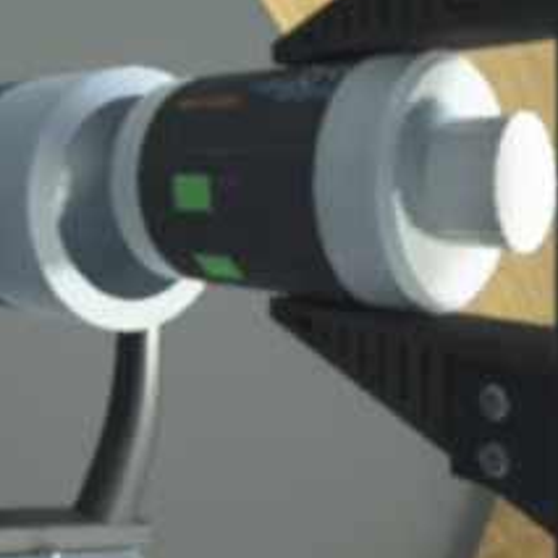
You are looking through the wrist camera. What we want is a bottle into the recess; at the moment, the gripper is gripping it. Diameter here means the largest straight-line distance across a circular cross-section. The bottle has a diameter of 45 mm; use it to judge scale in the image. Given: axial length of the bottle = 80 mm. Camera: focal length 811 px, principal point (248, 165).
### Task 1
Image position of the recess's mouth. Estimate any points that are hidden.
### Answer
(141, 197)

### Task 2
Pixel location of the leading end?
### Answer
(183, 179)

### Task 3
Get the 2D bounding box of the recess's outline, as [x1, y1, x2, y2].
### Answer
[54, 94, 213, 301]

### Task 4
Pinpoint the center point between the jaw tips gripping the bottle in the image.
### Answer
(296, 180)

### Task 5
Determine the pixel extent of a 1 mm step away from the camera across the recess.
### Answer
3.4

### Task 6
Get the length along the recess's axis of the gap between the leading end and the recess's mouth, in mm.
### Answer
6.3 mm

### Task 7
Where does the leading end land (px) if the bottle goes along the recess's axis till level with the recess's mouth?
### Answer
(165, 178)

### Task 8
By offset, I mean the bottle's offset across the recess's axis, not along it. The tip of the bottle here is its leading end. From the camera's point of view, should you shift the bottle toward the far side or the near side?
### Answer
The near side

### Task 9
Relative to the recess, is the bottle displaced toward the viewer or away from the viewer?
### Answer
Away from the viewer
